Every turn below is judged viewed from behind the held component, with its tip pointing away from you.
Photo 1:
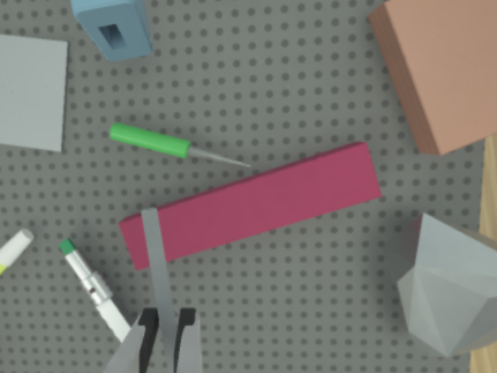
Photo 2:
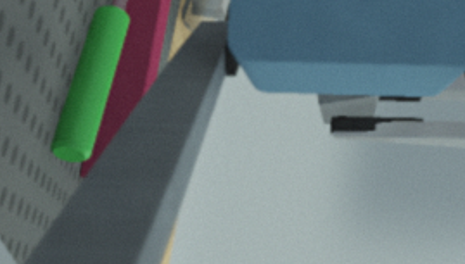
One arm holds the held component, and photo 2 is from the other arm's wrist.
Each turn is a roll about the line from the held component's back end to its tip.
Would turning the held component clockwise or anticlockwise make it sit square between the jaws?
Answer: anticlockwise

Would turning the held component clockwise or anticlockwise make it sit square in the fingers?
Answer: anticlockwise
